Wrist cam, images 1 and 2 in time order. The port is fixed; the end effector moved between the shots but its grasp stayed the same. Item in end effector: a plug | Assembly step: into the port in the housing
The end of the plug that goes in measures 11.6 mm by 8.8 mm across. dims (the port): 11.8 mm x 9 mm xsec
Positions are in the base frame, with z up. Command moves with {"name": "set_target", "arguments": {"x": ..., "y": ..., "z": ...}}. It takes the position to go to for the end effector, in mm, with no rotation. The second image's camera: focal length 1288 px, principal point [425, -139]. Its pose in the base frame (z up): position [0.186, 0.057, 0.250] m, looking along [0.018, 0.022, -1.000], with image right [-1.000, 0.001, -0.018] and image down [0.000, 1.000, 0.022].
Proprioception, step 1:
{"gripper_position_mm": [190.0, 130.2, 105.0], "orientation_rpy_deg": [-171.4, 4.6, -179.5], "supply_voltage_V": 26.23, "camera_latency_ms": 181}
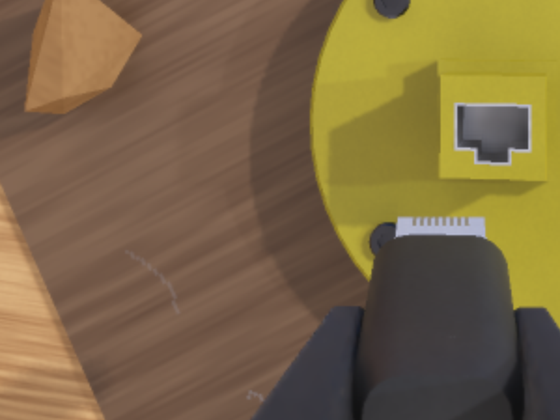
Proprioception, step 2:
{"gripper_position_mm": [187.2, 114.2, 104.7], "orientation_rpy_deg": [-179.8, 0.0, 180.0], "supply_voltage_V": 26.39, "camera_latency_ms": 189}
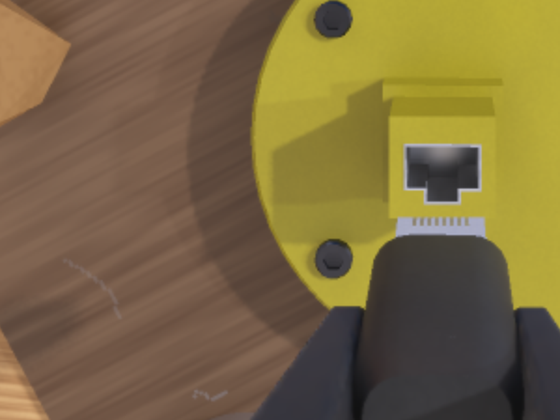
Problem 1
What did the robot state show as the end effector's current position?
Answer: [187.2, 114.2, 104.7]

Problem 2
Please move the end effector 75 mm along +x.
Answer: {"name": "set_target", "arguments": {"x": 262.2, "y": 114.2, "z": 104.7}}

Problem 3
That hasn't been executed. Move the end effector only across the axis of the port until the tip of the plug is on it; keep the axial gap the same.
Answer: {"name": "set_target", "arguments": {"x": 187.2, "y": 114.1, "z": 104.7}}

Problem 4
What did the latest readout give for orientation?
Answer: [-179.8, 0.0, 180.0]
